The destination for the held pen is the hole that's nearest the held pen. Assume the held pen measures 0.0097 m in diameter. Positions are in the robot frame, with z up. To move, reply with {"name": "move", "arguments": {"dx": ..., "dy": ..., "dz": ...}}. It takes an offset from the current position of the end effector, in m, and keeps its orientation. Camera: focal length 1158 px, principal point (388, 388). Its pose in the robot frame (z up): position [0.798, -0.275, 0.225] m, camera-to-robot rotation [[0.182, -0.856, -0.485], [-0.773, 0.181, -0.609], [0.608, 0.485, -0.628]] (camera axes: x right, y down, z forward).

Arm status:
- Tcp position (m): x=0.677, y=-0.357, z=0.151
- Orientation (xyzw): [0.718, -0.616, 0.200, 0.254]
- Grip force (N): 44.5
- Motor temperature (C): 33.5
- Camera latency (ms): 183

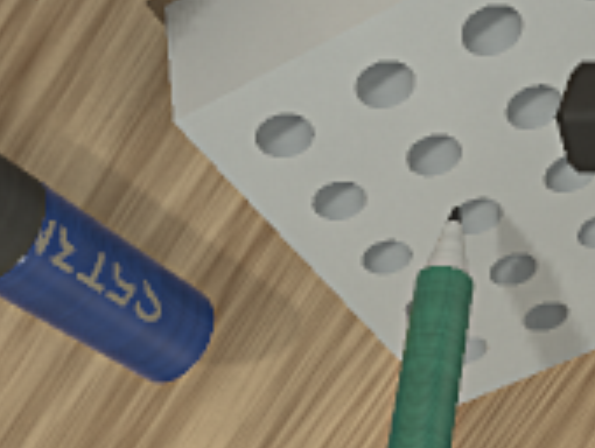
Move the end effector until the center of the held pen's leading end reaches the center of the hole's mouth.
{"name": "move", "arguments": {"dx": 0.004, "dy": -0.005, "dz": -0.013}}

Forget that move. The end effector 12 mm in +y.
{"name": "move", "arguments": {"dx": 0.000, "dy": 0.012, "dz": 0.000}}
